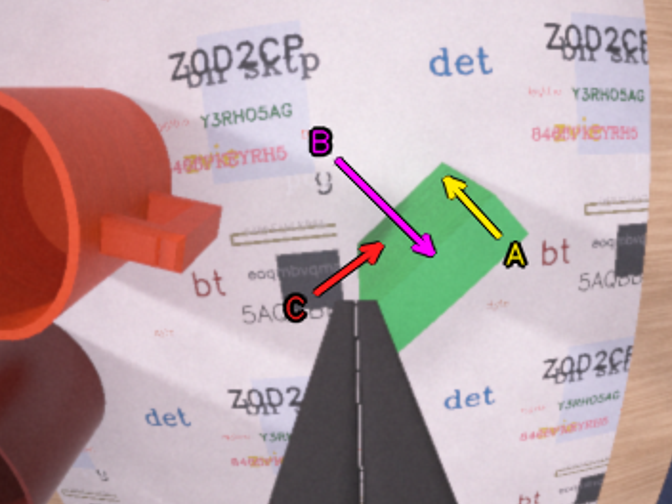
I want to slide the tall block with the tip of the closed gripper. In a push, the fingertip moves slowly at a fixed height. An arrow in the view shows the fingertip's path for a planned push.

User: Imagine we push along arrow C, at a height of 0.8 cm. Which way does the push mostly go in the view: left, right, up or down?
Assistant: right

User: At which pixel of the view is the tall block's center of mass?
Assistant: (425, 239)

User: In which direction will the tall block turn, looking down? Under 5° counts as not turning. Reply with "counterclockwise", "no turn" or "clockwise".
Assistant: no turn
